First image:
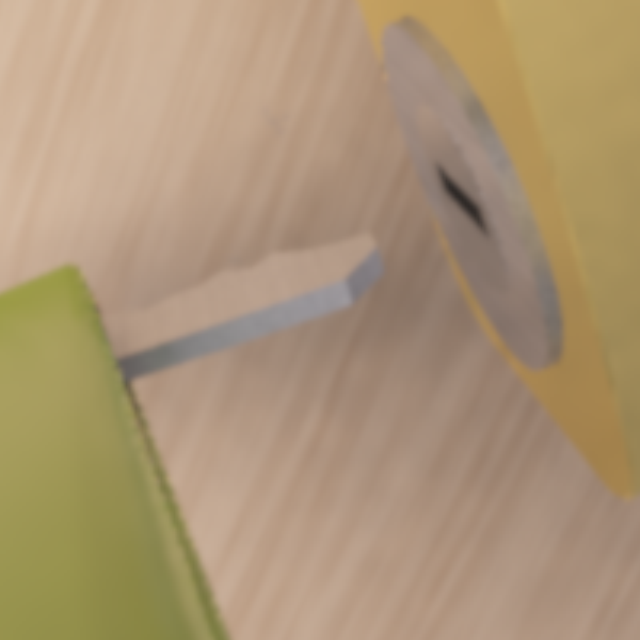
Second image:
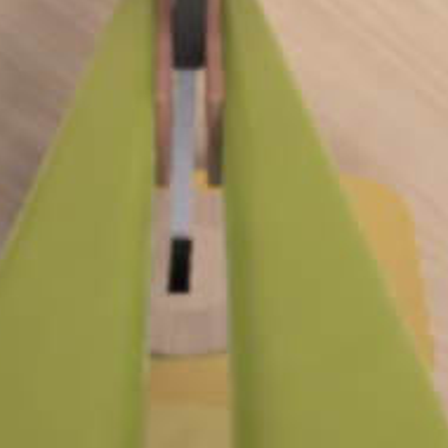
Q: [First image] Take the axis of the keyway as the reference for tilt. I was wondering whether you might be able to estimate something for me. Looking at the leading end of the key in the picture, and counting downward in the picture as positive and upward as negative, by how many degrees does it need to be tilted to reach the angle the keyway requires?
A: -4°
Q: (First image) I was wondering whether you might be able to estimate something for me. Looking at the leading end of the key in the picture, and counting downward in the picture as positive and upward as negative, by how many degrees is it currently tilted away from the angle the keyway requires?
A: +4°
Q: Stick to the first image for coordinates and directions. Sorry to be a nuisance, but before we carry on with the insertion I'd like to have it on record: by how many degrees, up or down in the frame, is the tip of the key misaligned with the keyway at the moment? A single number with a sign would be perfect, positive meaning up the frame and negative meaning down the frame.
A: -4°
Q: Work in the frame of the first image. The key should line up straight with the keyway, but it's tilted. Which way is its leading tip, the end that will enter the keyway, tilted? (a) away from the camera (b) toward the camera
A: b
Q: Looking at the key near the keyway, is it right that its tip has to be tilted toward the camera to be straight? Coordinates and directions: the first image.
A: No
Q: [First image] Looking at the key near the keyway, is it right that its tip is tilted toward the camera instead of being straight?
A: Yes
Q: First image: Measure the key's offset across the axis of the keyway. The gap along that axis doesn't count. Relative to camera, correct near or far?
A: Far
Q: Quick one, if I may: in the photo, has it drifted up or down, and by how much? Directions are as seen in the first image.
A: Down, 1.0 mm
